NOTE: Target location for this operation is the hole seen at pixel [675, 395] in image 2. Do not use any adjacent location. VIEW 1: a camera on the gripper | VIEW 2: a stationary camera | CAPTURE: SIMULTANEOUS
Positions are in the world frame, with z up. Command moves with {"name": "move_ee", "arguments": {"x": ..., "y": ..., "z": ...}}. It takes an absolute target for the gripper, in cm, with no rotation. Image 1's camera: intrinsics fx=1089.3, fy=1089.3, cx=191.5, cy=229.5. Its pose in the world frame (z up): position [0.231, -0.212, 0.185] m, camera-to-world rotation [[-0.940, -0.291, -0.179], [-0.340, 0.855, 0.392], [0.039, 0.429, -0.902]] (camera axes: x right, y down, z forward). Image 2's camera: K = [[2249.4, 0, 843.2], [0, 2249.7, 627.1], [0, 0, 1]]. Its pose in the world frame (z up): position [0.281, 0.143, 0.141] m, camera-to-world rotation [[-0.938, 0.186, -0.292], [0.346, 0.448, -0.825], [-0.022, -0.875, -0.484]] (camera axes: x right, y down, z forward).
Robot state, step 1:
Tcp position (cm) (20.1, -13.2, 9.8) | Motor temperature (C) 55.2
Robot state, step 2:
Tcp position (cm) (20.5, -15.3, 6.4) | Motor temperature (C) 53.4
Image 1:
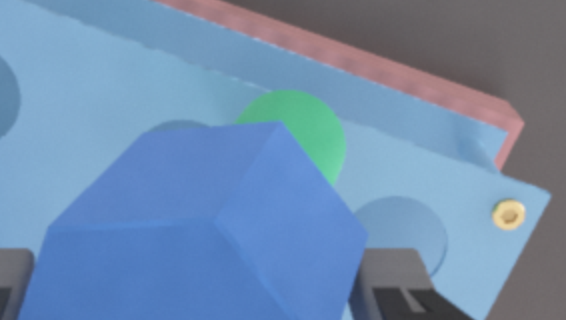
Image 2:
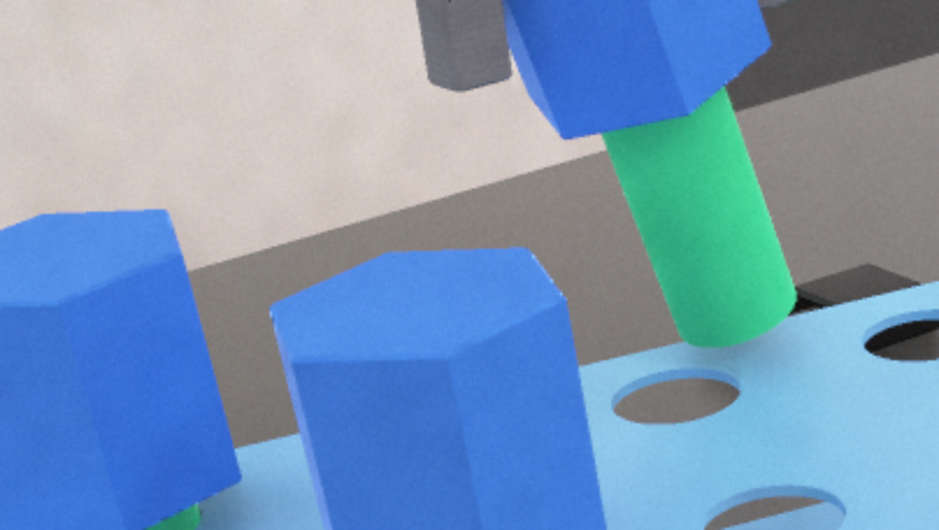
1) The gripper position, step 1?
(20.1, -13.2, 9.8)

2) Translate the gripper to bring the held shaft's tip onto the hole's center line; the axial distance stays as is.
{"name": "move_ee", "arguments": {"x": 21.9, "y": -14.0, "z": 6.3}}

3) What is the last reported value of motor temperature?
53.4 C
